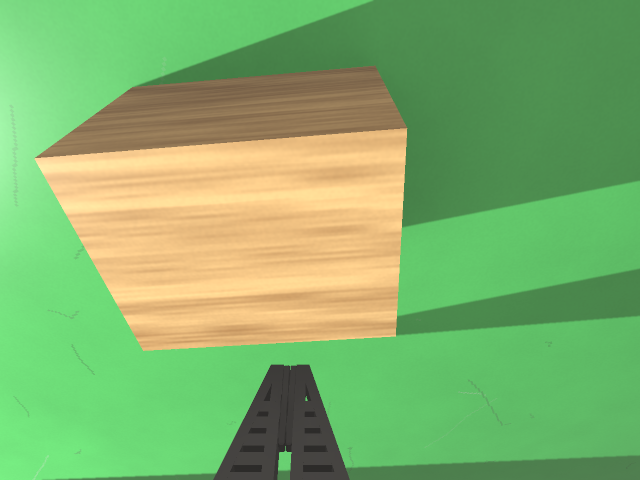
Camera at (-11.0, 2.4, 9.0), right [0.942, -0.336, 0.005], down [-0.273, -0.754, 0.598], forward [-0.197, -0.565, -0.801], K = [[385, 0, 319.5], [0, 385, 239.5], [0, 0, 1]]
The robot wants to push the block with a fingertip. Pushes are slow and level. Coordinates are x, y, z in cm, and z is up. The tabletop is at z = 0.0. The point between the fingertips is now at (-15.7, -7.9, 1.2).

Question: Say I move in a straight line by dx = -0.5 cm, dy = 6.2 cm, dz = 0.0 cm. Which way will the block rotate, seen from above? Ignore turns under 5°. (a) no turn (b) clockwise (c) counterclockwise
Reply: b
